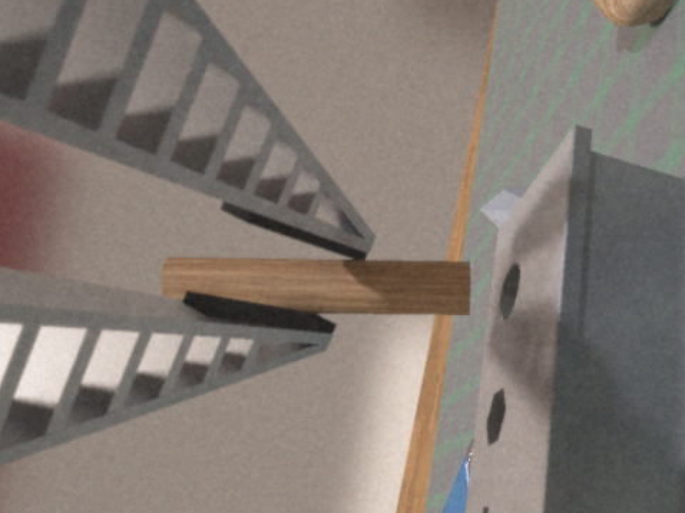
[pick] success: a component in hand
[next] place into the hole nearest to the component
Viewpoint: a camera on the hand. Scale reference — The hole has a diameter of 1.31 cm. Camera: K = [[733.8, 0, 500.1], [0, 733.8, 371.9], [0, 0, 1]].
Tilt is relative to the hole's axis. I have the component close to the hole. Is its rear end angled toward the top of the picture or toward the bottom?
Bottom
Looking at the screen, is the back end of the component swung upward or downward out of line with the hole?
downward
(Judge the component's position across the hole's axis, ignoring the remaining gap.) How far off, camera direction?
2.0 mm too far from the camera.
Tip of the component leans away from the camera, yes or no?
No
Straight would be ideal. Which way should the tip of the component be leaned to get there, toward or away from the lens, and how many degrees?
Away from the lens, 10°
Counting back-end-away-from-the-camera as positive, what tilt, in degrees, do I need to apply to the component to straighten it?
-10 degrees
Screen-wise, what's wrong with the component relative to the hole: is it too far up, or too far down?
It's too far down on the screen.
